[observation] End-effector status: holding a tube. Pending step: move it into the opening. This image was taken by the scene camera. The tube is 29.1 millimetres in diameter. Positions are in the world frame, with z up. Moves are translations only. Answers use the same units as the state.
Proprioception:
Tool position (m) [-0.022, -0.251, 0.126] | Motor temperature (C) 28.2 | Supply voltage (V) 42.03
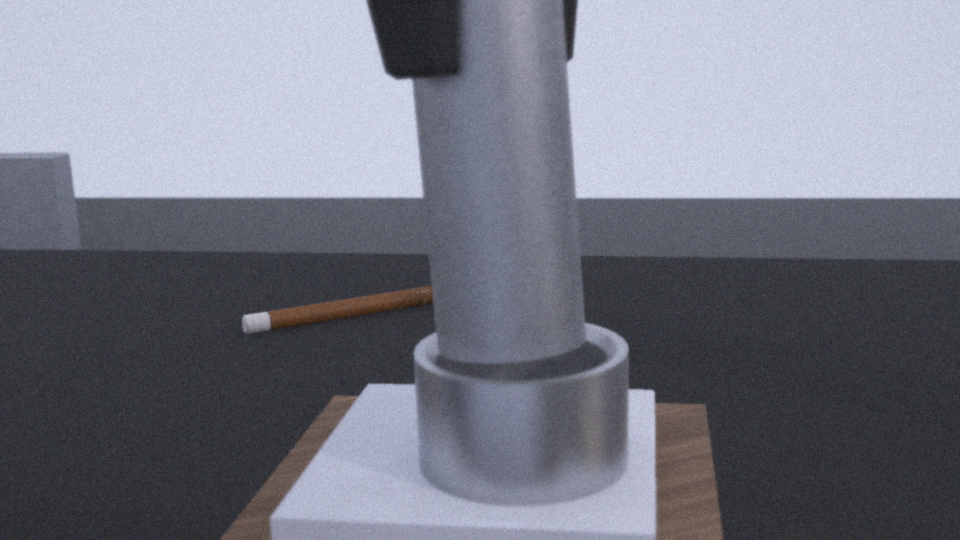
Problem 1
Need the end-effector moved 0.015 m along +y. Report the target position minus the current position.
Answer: [0.000, 0.015, 0.000]
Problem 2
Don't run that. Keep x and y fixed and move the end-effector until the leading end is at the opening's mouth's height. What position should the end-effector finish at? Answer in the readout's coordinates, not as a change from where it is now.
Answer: [-0.022, -0.251, 0.125]
